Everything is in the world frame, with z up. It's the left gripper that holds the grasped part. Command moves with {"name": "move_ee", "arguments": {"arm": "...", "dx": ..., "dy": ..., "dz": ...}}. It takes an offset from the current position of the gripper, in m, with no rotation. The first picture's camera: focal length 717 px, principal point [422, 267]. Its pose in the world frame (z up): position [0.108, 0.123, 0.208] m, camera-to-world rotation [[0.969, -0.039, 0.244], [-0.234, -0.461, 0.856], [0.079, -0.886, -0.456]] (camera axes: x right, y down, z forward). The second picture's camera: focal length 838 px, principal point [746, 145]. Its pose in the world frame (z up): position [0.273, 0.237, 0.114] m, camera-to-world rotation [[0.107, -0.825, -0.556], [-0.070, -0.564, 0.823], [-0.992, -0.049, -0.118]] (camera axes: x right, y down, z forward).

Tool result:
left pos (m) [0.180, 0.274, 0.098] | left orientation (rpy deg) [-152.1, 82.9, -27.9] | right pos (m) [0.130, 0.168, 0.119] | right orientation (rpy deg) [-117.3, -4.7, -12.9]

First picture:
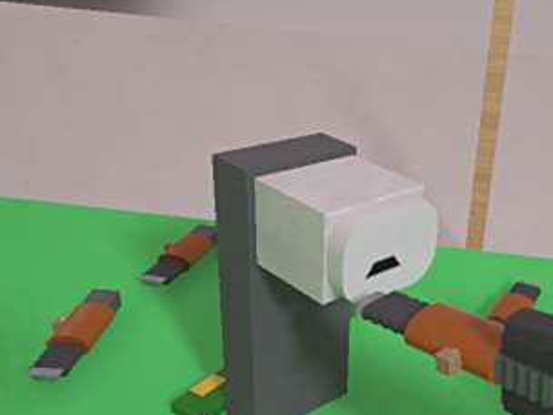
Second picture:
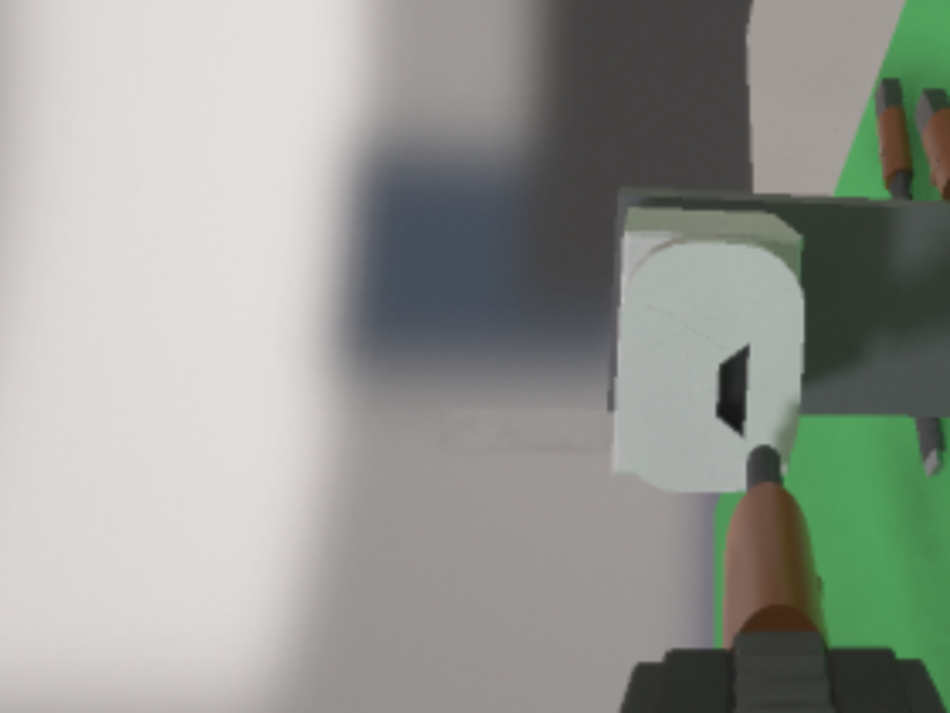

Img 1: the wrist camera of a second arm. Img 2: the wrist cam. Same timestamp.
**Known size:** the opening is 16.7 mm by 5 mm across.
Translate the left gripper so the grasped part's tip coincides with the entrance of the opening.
{"name": "move_ee", "arguments": {"arm": "left", "dx": 0.007, "dy": 0.014, "dz": 0.005}}
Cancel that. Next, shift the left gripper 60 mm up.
{"name": "move_ee", "arguments": {"arm": "left", "dx": 0.000, "dy": 0.000, "dz": 0.060}}
